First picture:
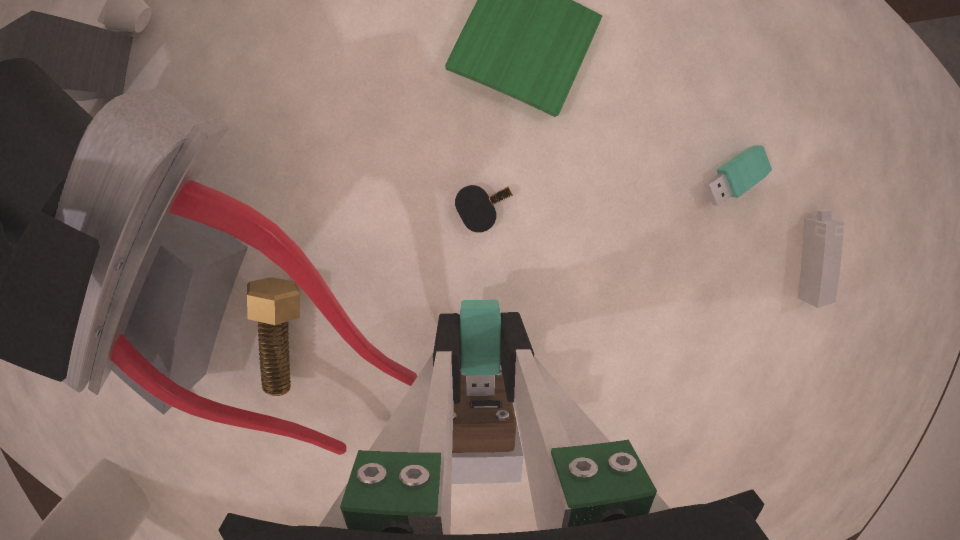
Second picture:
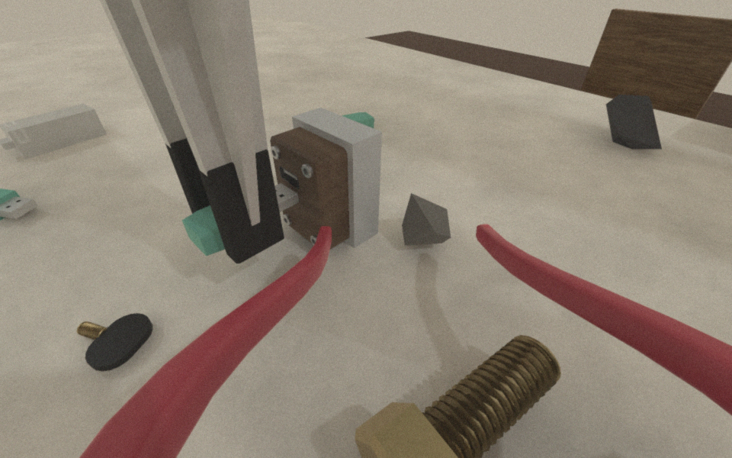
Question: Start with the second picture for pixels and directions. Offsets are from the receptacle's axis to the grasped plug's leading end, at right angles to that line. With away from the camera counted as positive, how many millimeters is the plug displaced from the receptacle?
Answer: 1.5 mm
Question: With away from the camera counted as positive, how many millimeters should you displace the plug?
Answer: -1.5 mm
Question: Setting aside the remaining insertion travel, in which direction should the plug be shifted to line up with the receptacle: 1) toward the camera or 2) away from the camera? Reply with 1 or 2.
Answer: 1
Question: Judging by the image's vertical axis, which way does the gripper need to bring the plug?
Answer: Up
